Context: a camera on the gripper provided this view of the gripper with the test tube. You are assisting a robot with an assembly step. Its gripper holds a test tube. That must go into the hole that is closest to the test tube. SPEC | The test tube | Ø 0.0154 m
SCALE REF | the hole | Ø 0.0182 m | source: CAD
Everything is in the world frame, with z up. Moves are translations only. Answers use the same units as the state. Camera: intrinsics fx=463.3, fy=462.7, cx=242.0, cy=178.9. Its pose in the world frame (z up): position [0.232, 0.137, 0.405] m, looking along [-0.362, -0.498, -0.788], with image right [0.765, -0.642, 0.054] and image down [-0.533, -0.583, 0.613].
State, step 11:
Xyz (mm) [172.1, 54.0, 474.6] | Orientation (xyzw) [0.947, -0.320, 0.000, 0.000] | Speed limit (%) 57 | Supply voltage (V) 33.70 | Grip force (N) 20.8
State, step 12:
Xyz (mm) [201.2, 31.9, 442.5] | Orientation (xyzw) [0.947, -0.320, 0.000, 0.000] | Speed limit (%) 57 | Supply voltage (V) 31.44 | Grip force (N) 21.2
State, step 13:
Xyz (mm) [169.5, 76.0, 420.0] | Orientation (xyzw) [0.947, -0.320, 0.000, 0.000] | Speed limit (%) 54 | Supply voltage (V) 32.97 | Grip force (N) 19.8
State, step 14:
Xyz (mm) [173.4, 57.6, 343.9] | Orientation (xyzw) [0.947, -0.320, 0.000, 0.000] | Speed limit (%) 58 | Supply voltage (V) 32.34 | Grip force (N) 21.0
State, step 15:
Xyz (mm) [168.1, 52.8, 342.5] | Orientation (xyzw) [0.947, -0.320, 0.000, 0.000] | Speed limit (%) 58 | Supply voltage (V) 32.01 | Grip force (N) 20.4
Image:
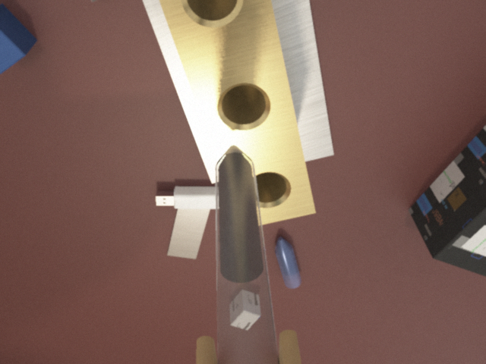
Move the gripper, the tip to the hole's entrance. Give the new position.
[181.0, 60.8, 334.2]
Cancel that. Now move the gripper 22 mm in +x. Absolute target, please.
[190.1, 52.8, 342.5]
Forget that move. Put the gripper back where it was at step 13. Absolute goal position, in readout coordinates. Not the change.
[169.5, 76.0, 420.0]
